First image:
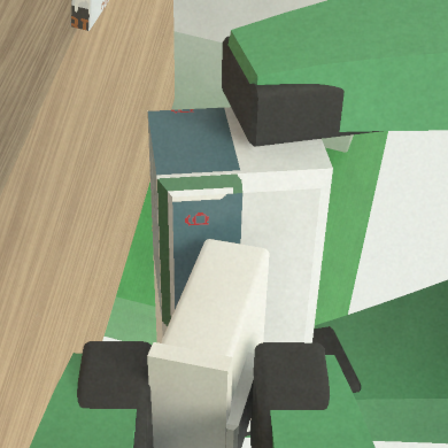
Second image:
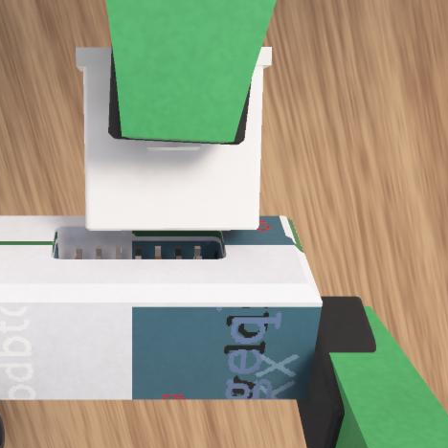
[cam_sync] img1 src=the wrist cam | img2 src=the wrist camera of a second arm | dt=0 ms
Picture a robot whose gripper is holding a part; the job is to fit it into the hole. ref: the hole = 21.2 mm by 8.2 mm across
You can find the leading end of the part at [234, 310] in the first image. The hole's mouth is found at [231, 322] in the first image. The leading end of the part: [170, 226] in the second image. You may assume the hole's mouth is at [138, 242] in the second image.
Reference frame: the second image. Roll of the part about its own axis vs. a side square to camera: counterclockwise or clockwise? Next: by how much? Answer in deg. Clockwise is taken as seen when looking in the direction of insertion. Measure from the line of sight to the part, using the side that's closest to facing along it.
counterclockwise, 3°

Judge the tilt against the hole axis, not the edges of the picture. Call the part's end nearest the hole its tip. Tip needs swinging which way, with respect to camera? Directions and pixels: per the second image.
Away from the camera.

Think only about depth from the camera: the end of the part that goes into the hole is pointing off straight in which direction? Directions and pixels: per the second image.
Toward the camera

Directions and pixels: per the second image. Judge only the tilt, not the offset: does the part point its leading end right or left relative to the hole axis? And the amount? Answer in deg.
right, 1°

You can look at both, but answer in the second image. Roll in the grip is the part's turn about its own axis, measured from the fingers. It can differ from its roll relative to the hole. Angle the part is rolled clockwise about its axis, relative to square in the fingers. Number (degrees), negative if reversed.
0
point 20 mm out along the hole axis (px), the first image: [256, 445]
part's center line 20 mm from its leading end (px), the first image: [189, 433]
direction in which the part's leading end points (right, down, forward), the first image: [0.25, -0.67, 0.70]
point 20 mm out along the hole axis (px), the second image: [139, 83]
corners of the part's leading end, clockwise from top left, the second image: [88, 223], [250, 222], [259, 230], [85, 230]
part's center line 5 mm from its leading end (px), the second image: [171, 185]
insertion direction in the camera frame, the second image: [0.00, 0.84, 0.55]
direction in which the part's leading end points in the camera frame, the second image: [0.00, 0.98, 0.20]
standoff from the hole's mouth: 2.2 mm
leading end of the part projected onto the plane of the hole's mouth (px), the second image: [170, 242]
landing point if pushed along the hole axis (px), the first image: [232, 298]

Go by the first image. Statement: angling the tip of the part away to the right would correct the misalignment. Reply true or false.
false

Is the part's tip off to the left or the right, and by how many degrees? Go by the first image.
The right, 21°
